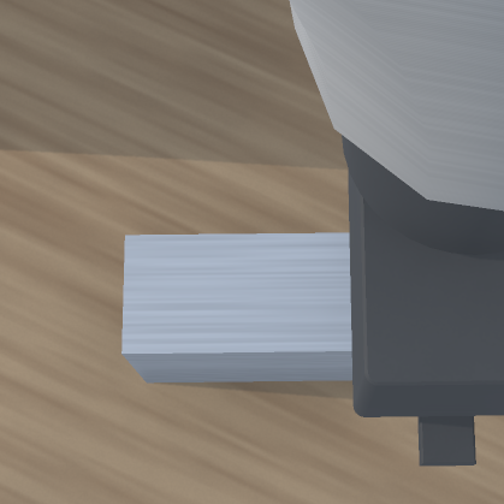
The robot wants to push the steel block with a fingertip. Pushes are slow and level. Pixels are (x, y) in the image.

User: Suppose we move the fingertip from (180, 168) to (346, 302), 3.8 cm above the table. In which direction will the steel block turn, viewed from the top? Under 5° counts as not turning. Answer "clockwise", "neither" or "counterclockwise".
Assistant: clockwise
